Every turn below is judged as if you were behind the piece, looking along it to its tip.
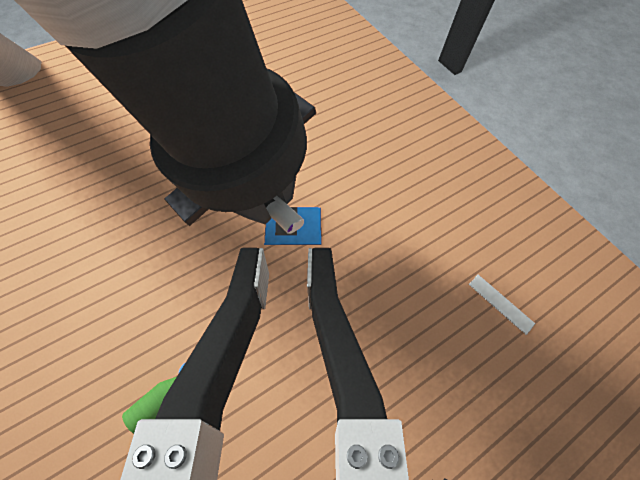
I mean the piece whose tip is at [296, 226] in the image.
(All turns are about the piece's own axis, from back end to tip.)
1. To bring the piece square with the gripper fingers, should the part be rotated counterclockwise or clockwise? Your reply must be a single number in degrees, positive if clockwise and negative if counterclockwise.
27
